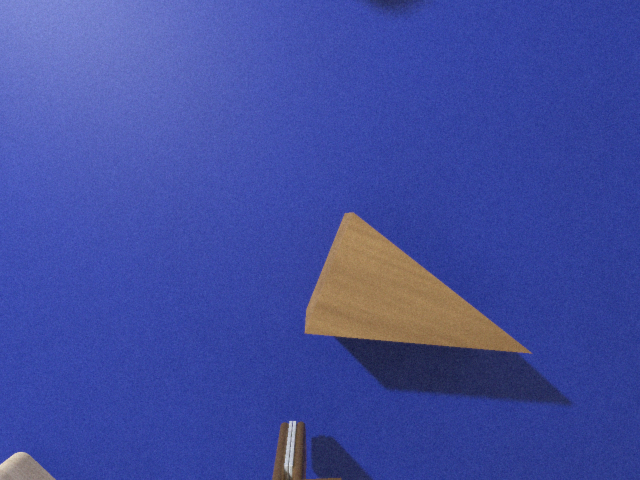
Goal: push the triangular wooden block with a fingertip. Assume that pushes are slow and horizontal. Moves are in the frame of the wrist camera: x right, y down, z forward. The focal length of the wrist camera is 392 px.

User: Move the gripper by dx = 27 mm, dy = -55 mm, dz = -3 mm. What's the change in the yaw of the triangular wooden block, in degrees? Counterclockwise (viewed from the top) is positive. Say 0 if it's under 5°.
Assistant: -21

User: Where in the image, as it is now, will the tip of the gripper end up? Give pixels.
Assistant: (365, 295)

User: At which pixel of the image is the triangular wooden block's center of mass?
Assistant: (387, 290)

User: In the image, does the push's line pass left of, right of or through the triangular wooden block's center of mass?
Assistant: Left of it
